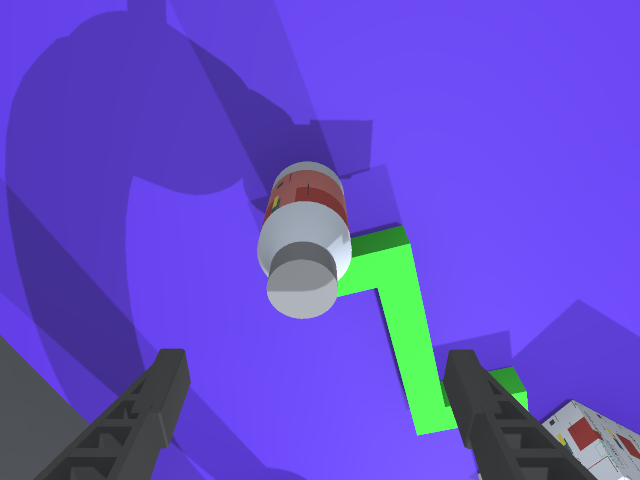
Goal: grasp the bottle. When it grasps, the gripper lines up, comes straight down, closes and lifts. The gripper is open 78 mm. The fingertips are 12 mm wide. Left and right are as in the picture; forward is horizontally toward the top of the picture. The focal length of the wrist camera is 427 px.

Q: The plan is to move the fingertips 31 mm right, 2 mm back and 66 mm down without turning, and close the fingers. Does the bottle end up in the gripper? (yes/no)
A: no

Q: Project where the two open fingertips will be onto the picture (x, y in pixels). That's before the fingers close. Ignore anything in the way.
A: [300, 259] and [476, 260]

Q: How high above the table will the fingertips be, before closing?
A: 74 mm

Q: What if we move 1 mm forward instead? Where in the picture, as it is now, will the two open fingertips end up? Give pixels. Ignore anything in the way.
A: [187, 362] and [445, 362]

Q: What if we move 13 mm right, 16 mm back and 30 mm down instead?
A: [248, 341] and [451, 341]

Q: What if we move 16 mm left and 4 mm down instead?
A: [142, 356] and [392, 356]

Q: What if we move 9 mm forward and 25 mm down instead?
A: [204, 291] and [429, 292]
